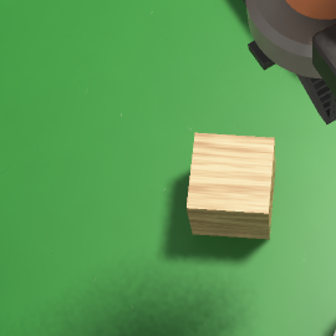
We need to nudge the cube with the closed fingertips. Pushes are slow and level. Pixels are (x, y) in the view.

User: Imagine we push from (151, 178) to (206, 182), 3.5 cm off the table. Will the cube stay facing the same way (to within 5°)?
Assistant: Yes.

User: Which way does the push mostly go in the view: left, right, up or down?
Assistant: right
